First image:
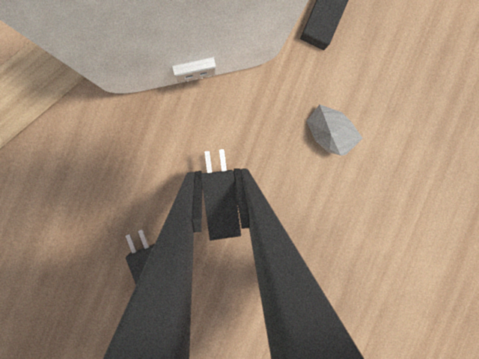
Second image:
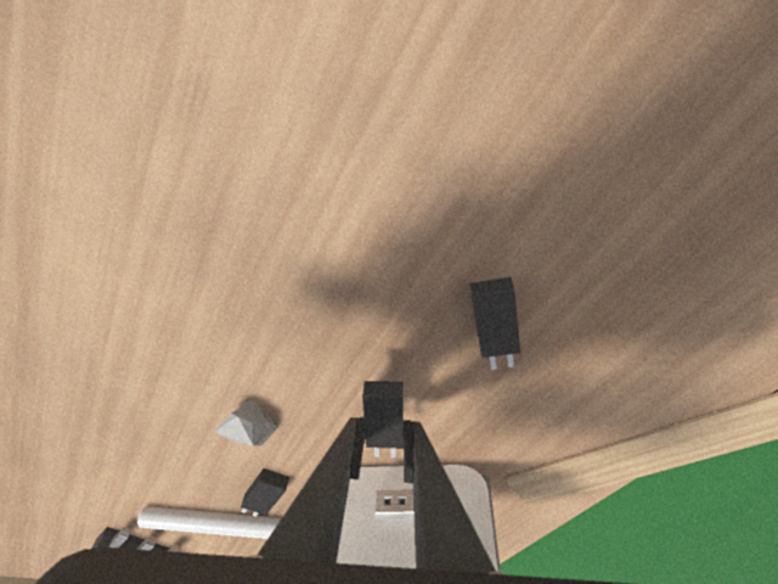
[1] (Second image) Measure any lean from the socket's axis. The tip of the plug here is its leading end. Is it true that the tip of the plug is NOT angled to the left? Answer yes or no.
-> no
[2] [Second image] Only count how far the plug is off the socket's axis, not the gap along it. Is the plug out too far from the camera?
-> Yes
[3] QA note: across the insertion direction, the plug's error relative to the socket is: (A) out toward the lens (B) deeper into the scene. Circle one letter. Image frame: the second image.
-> B
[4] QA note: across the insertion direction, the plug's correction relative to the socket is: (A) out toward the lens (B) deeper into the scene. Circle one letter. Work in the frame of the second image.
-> A
